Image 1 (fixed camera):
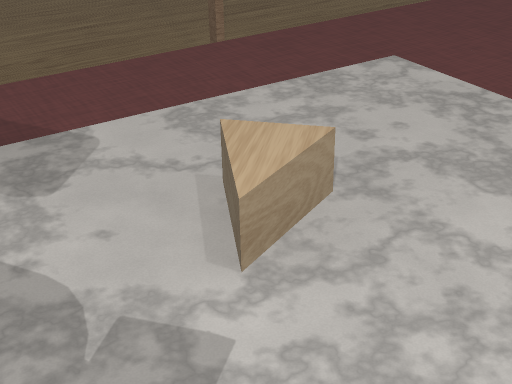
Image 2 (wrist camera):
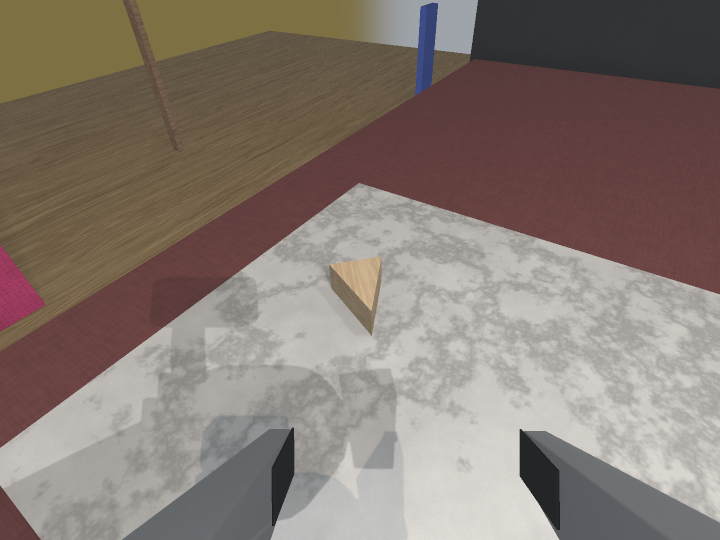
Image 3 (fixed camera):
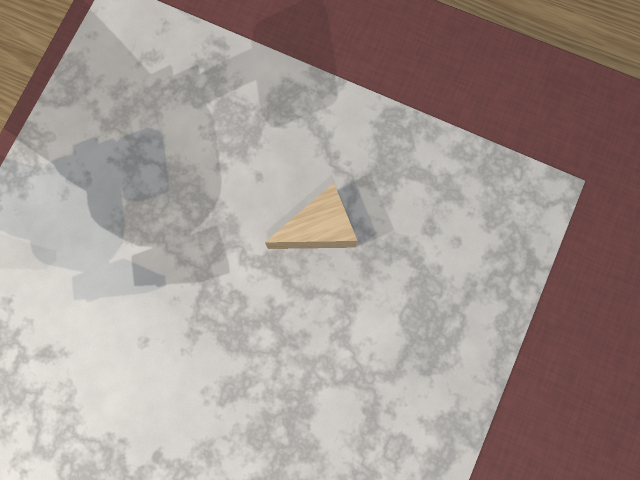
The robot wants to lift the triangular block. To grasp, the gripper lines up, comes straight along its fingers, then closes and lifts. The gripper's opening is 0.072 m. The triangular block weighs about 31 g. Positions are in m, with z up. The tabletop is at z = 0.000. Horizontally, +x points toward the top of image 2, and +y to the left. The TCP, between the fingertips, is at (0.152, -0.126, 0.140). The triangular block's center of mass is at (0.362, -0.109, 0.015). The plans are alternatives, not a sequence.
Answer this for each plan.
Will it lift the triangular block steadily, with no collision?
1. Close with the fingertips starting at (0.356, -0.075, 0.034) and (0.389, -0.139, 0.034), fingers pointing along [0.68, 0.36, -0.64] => No.
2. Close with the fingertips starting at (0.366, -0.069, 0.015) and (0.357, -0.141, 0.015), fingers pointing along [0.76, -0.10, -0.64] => Yes.
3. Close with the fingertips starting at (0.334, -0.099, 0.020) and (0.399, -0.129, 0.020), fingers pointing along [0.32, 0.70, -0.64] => No.
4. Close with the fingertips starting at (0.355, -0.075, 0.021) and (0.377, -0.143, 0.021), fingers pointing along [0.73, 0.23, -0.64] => Yes.
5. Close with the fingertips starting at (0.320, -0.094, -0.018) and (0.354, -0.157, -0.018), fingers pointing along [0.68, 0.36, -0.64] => No.
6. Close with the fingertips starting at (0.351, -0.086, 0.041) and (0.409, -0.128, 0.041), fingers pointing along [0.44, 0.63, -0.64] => No.
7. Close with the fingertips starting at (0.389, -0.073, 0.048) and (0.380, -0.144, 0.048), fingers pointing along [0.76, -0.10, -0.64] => No.
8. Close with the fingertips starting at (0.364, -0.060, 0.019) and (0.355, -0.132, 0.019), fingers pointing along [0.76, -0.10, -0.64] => Yes.
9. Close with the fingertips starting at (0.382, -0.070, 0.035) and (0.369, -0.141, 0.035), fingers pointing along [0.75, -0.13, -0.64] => No.
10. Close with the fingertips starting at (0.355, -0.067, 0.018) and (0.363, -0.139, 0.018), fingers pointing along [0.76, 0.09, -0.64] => Yes.
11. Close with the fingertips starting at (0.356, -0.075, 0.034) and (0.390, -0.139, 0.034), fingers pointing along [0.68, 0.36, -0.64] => No.
